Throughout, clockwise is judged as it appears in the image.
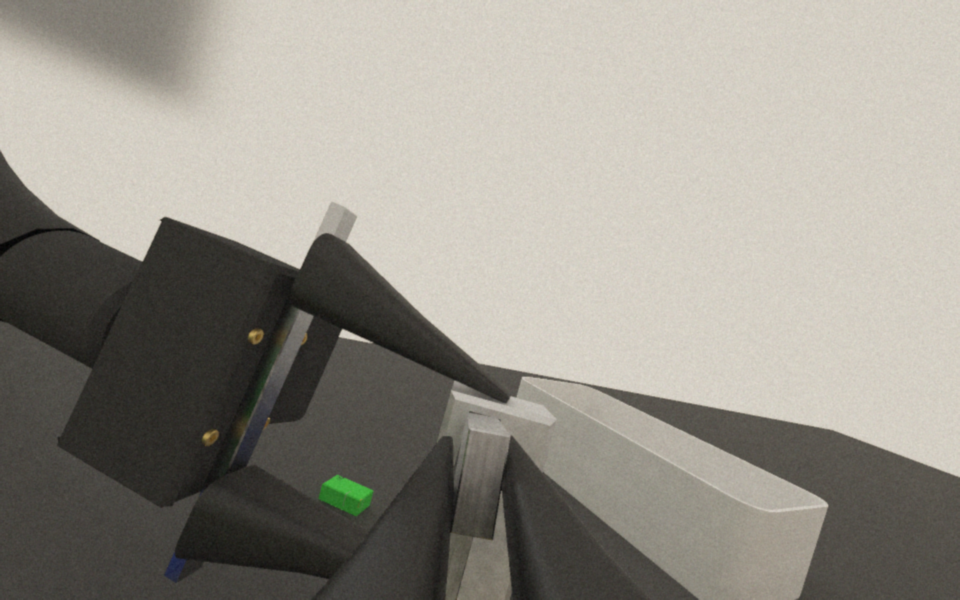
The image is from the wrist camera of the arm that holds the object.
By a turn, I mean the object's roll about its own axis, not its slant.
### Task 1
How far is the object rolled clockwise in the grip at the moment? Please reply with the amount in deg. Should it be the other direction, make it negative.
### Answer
11
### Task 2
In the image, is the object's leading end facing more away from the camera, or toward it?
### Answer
Away
